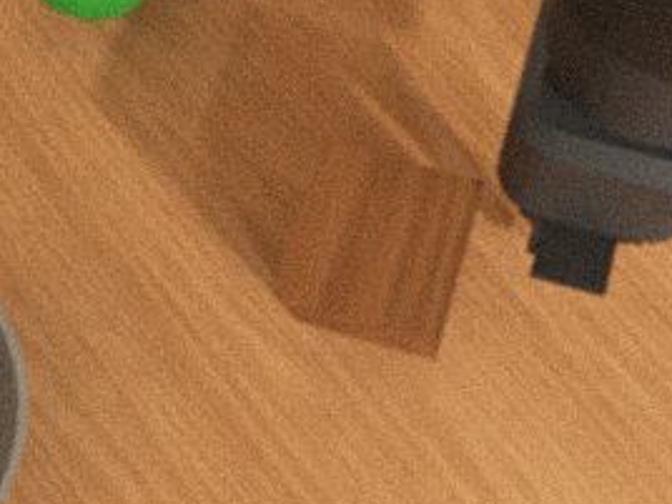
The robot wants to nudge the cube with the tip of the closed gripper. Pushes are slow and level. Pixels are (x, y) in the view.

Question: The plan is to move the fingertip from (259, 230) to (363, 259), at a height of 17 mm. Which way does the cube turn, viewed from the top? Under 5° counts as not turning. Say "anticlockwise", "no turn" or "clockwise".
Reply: no turn
